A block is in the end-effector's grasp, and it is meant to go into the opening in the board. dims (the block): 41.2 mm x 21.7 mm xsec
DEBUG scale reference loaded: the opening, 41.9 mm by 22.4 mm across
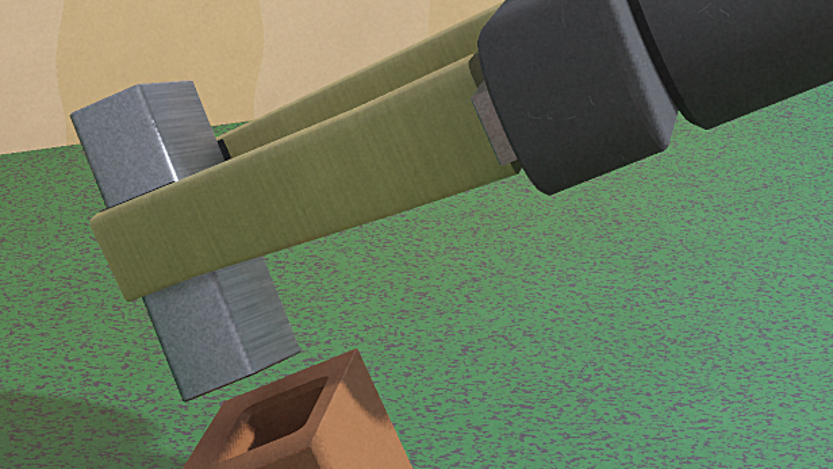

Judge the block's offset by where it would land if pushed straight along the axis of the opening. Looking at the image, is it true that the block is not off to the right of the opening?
Yes

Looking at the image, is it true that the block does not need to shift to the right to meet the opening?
No

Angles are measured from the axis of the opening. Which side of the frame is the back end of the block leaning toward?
Right

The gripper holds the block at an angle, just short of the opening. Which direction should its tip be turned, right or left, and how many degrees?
Right, 3 degrees

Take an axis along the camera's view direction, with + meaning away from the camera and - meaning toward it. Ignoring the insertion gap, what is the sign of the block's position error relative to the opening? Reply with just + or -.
+

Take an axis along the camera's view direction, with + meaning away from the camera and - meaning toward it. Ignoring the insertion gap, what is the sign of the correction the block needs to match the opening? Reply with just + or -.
-

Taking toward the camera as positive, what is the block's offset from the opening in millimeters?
-12.6 mm

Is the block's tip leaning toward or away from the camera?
It's leaning toward the camera.

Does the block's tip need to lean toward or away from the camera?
It needs to lean away from the camera.
